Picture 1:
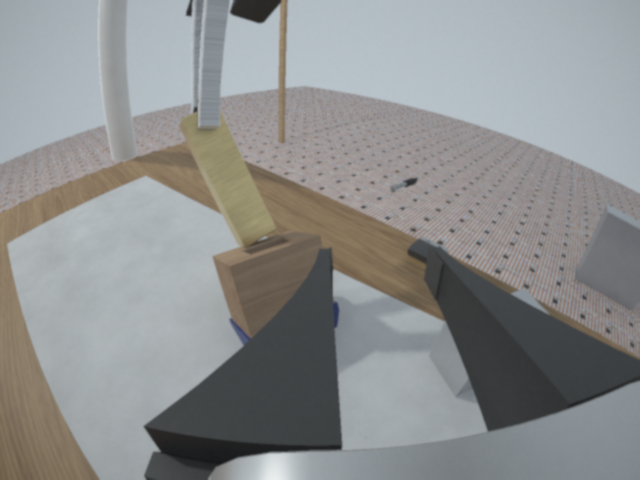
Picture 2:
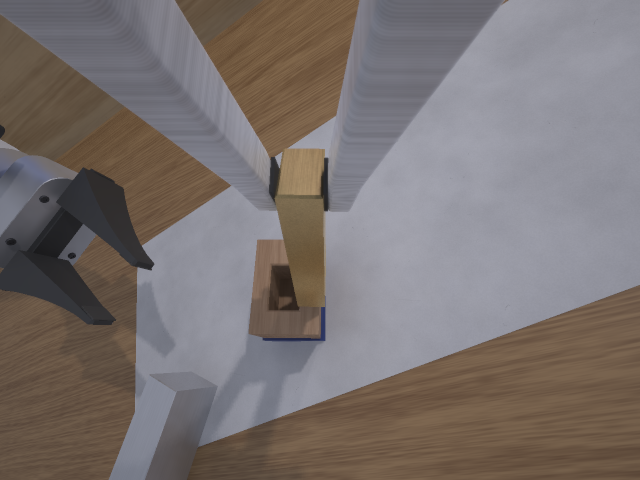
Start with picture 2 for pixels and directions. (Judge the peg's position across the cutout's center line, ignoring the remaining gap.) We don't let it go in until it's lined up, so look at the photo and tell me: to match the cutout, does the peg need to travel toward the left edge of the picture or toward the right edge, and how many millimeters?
Toward the left edge, 17.3 mm
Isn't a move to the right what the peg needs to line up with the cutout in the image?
No
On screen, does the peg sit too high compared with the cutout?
No
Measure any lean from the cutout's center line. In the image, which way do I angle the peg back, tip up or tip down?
Tip up
